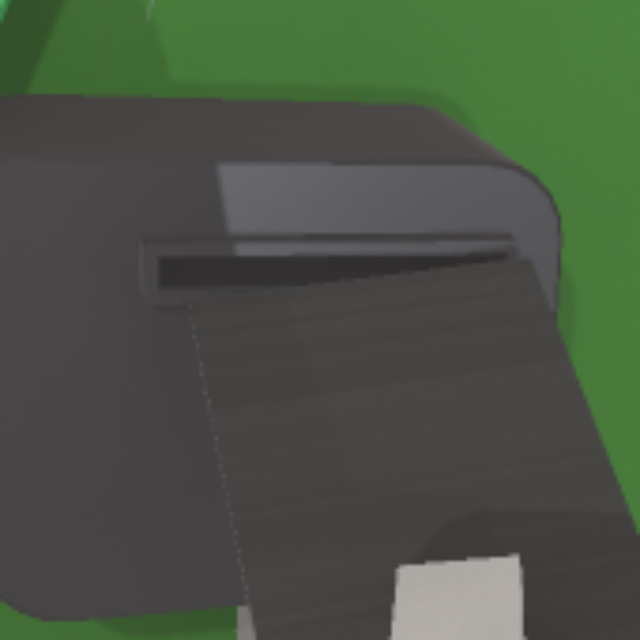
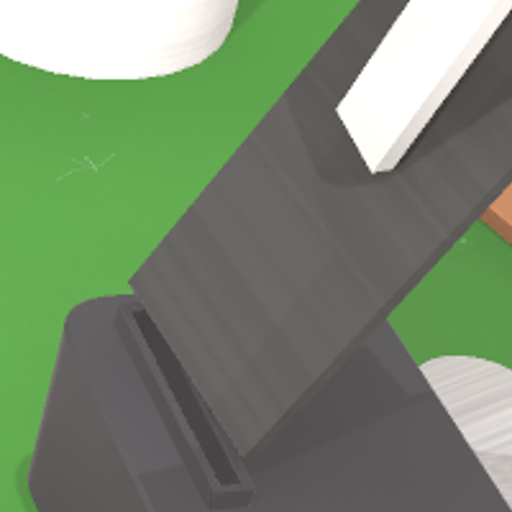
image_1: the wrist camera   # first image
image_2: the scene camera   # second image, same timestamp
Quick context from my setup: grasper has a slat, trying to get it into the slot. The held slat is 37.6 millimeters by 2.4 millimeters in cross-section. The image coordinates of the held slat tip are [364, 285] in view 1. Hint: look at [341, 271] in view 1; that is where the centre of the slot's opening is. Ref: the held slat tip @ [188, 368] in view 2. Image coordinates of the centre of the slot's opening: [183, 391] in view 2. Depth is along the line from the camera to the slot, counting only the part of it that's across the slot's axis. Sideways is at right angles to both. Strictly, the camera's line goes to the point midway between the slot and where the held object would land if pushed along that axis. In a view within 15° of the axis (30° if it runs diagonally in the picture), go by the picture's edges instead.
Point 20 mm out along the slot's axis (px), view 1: [384, 323]
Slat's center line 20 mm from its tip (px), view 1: [402, 412]
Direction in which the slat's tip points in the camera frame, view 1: [-0.32, -0.74, 0.59]
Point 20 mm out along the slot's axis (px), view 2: [213, 292]
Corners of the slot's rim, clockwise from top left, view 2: [130, 309], [150, 308], [241, 481], [220, 483]
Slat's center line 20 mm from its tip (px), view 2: [270, 274]
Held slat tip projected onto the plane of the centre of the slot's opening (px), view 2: [183, 382]
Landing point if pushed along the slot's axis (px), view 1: [358, 277]

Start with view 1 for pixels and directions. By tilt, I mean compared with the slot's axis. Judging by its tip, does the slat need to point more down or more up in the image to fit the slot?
down

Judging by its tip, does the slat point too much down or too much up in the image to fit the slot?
up

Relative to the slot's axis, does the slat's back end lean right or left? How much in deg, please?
Left, 3°

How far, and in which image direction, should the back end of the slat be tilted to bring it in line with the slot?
3° to the right

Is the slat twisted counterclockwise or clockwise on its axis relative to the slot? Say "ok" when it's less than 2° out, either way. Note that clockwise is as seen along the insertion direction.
Counterclockwise

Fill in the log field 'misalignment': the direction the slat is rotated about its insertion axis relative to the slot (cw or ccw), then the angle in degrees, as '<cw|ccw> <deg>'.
ccw 8

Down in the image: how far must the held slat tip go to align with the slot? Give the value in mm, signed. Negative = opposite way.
-1

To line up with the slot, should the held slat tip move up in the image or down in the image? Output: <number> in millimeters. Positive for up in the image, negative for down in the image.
1
